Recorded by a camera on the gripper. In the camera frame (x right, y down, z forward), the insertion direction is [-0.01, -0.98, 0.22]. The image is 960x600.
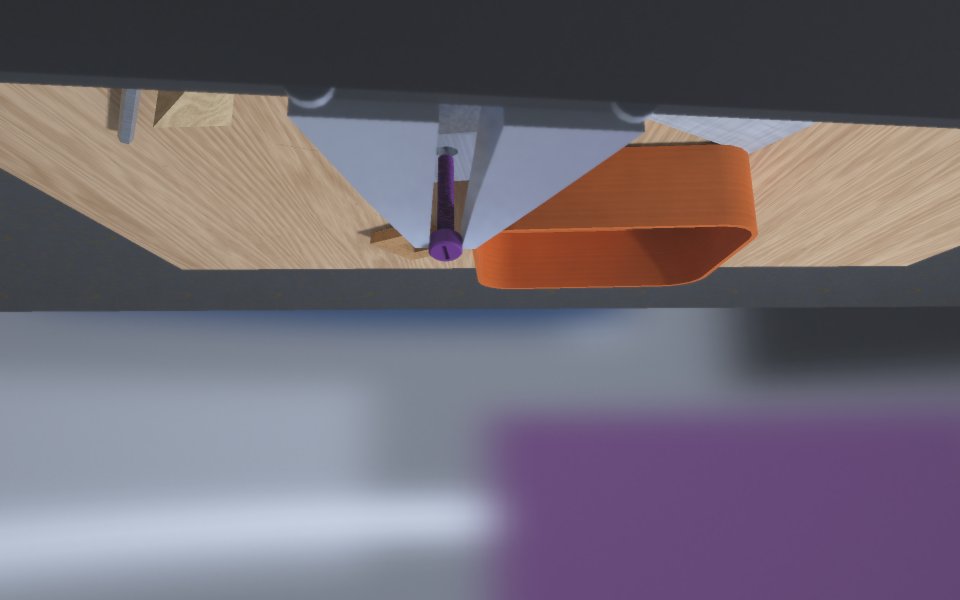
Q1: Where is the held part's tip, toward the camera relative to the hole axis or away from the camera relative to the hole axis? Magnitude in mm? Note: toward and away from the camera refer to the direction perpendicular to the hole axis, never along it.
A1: 0.5 mm toward
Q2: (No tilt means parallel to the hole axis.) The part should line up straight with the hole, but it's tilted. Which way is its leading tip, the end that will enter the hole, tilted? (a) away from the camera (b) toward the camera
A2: a
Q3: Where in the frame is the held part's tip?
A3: (445, 159)
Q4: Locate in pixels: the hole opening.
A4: (446, 151)
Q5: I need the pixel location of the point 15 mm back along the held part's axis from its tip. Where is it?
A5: (445, 206)
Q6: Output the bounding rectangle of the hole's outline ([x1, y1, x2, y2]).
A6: [436, 146, 457, 156]
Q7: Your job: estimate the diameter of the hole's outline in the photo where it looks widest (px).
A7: 22
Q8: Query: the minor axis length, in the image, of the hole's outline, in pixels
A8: 10
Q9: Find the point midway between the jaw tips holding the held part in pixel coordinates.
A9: (445, 237)
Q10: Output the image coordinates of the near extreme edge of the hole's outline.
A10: (446, 146)
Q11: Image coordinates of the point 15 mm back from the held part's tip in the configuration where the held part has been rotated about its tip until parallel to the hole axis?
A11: (445, 216)
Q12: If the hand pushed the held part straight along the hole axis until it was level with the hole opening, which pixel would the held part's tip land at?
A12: (445, 150)
